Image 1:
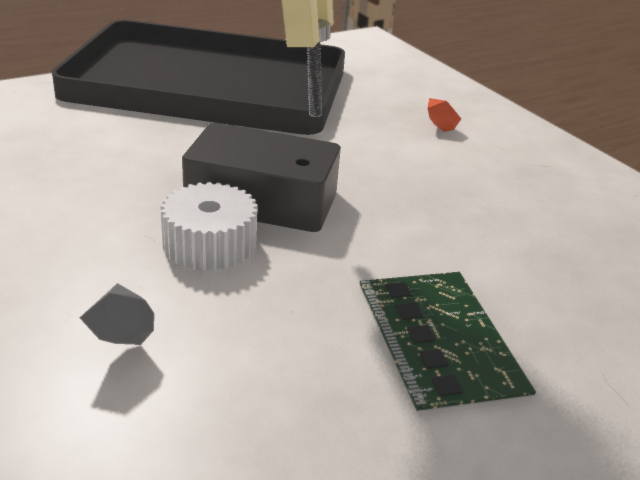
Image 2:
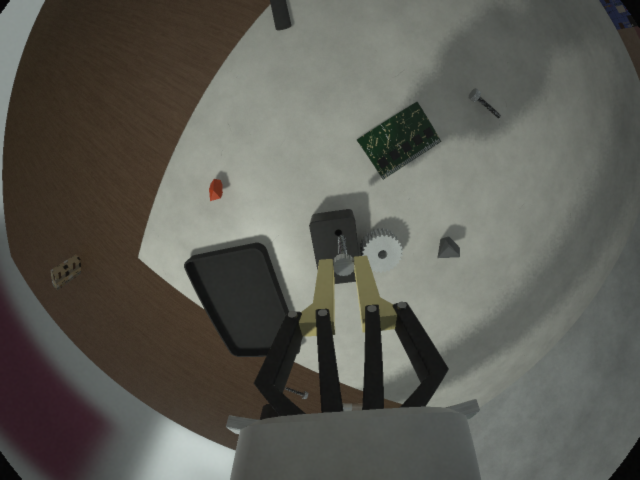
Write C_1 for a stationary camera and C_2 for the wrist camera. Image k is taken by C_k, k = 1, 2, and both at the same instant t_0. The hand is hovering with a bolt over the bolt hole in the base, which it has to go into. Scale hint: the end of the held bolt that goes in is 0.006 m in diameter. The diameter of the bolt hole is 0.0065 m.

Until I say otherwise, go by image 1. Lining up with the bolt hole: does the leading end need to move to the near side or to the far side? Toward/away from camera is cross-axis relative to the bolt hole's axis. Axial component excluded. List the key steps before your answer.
Image 1: leading end at [315, 114], bolt hole at [302, 162]
Image 2: leading end at [341, 238], bolt hole at [338, 232]
Let g be the gap along the axis, d the offset away from image 1's camera, and s the offset to the right in image 1
s ≈ 4.3 mm
In image 1 it looks 21.4 mm out along the axis: 0.88 g + 0.48 d = 21.4
In image 2 it looks 2.3 mm across the axis (right is positive): -0.96 d - 0.28 s = 2.3
Solving: g = 26.3 mm, d = -3.6 mm
Answer: Far side
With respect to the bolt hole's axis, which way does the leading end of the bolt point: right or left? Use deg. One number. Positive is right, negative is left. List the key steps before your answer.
Leading end at [315, 114]
30 mm back along its center line: [313, 48]
If it were straight, that would be at [320, 49]
The difference has a component of 6.6 px left
At about 2.37 px/mm, that's 6.6 / 2.37 = 2.8 mm
Its back end leans asin(2.8 / 30) = 5° that way, so its leading end points right
Answer: +5
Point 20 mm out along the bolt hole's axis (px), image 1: [305, 123]
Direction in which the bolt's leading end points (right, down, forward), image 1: [0.02, 0.84, 0.54]
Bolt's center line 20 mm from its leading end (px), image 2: [342, 251]
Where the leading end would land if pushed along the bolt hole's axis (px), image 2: [340, 227]
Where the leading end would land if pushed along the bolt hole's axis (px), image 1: [311, 166]
